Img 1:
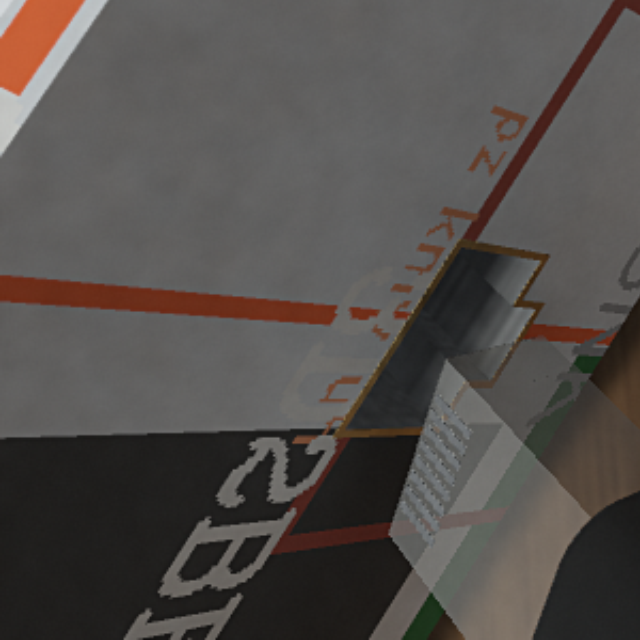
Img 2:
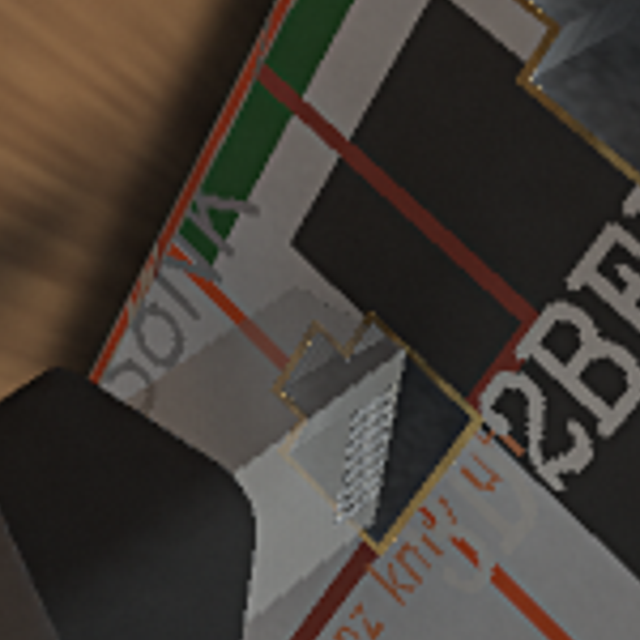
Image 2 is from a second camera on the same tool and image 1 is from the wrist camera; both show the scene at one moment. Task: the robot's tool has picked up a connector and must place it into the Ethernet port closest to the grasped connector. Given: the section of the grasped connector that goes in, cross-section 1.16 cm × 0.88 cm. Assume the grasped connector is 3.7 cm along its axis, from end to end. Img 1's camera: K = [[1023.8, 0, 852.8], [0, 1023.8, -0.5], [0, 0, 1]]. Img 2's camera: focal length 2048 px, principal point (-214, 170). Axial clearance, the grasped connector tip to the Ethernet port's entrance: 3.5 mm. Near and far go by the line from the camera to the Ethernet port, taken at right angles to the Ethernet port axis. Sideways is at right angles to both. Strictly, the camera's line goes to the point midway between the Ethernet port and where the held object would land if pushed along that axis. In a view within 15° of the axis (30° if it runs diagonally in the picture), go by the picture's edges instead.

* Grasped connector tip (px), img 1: (466, 429)
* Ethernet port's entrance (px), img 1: (448, 340)
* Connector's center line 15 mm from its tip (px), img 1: (622, 608)
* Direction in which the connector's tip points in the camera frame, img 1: [-0.74, -0.38, 0.55]
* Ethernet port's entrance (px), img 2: (375, 436)
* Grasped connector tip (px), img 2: (337, 402)
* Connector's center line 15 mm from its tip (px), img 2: (141, 547)
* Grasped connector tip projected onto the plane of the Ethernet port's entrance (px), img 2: (381, 375)
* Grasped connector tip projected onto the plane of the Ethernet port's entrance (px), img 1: (434, 393)

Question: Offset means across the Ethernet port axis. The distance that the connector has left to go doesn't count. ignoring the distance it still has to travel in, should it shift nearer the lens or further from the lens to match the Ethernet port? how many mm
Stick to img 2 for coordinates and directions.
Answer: further from the lens, 3.0 mm

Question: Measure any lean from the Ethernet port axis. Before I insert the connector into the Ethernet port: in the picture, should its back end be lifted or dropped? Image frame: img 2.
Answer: Lifted

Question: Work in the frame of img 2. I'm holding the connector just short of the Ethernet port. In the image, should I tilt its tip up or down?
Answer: Down

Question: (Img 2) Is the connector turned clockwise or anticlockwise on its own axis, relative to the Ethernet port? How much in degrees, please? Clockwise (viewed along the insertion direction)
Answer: Anticlockwise, 18°

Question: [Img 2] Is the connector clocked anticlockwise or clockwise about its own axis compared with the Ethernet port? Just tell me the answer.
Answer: Anticlockwise
